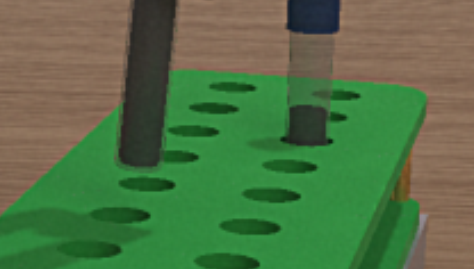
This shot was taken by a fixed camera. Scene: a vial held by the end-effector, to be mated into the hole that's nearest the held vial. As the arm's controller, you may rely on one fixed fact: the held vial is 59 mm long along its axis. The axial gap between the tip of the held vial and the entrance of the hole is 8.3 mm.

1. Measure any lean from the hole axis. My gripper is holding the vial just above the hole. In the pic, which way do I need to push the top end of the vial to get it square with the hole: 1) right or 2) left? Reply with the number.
2

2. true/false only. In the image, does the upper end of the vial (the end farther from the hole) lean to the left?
false

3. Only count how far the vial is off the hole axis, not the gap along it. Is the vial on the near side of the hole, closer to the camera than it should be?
No
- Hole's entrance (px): [119, 215]
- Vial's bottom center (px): [138, 166]
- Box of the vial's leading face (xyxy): [116, 160, 160, 172]
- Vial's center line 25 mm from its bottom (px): [151, 33]
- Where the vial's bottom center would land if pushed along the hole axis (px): [136, 210]
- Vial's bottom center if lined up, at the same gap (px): [121, 170]
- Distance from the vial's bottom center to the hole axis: 4.5 mm
